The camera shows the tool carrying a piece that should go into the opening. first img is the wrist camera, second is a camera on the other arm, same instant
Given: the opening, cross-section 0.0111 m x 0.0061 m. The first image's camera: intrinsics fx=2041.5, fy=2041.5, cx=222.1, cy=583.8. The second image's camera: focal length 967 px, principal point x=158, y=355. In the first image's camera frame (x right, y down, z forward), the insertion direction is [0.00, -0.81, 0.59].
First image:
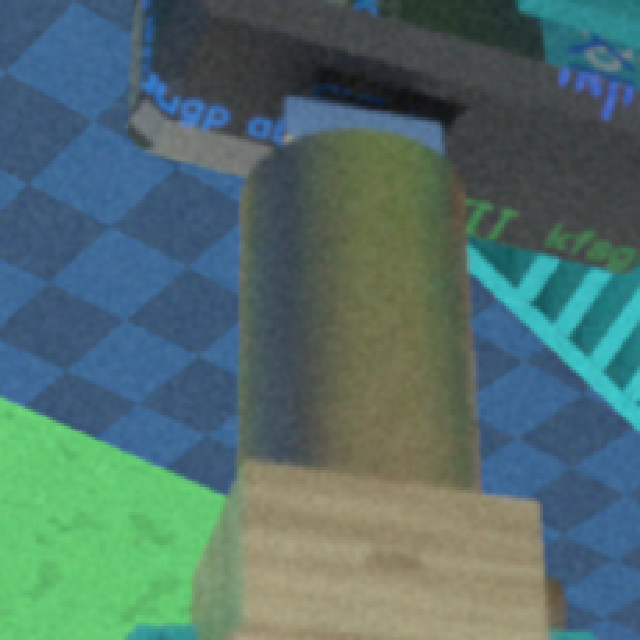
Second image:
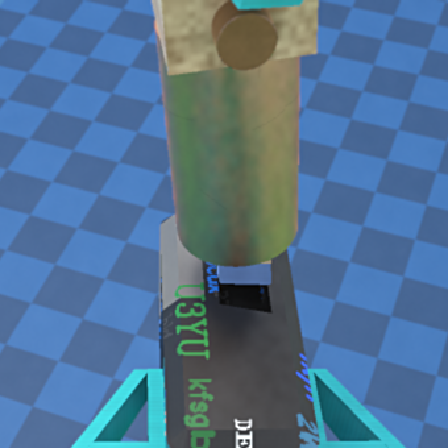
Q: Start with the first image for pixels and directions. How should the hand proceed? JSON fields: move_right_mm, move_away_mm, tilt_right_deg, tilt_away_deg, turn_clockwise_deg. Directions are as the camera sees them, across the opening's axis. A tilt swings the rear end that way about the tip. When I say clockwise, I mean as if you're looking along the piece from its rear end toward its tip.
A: {"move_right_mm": 1.8, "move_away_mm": 0.3, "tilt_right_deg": 1, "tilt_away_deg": -6, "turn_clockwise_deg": 6}
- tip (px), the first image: x=351, y=138
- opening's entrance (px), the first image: x=377, y=118
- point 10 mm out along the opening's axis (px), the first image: x=383, y=222
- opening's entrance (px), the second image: x=242, y=281
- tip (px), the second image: x=238, y=259
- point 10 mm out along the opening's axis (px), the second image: x=249, y=215
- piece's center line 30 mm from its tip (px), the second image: x=227, y=30
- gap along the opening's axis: 2.1 mm
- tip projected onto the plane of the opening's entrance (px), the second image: x=237, y=272
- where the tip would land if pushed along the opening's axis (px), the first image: x=350, y=117
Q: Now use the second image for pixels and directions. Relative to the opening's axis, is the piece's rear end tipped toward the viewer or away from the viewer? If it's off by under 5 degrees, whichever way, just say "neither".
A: neither
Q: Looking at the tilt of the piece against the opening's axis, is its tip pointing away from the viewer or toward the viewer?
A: away
